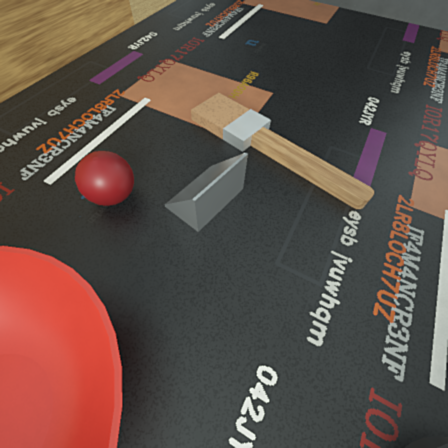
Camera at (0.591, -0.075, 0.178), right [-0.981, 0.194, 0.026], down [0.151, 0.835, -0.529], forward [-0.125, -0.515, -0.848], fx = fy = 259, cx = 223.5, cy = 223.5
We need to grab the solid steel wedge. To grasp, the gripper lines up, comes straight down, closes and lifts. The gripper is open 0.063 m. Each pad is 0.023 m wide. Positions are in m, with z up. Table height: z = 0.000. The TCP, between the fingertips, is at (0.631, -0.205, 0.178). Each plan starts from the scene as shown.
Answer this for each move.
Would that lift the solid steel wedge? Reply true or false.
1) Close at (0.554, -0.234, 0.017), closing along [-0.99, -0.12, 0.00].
false
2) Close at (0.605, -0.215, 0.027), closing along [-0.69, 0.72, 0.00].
false
